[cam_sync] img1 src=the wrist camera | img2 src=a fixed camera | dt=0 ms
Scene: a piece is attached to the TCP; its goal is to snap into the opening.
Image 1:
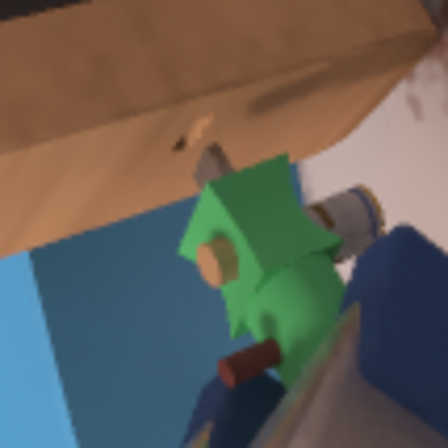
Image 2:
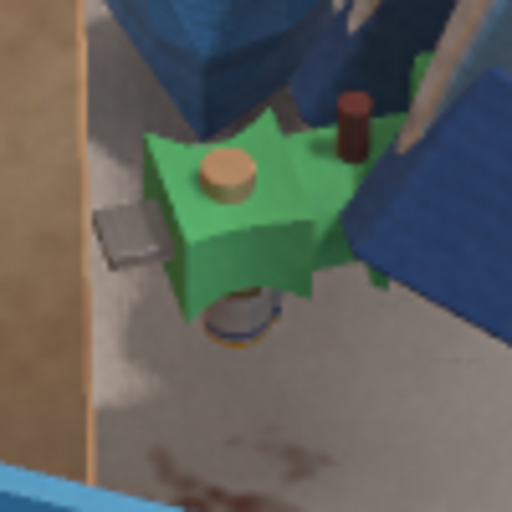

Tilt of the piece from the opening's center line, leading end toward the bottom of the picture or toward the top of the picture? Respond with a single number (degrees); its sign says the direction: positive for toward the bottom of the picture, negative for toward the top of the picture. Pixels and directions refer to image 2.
5

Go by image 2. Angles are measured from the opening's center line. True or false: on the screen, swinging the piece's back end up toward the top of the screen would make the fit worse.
True

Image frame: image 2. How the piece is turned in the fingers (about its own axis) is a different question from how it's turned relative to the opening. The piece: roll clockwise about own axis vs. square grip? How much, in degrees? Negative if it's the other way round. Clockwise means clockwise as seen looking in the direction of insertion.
-20

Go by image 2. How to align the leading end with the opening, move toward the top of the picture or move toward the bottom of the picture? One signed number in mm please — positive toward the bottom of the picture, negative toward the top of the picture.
0.0

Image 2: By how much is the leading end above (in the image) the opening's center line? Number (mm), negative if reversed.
0.0

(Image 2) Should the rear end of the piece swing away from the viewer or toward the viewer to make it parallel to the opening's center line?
Toward

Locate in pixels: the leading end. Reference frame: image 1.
[205, 159]

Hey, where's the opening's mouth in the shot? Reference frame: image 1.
[192, 134]

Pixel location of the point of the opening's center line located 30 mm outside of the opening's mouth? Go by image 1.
[357, 439]

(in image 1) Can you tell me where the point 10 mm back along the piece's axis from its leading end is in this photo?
[262, 252]

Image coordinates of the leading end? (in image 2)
[100, 240]

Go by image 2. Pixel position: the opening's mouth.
[64, 244]

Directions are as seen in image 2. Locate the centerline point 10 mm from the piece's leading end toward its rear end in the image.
[237, 214]

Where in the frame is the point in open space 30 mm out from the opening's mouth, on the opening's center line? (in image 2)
[484, 205]

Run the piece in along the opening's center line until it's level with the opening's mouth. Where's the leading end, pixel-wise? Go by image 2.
[64, 244]

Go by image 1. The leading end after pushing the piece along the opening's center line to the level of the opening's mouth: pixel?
[192, 134]

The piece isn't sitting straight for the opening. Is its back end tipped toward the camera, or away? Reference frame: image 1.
Toward

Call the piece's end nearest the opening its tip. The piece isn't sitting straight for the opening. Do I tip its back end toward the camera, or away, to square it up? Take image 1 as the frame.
Away
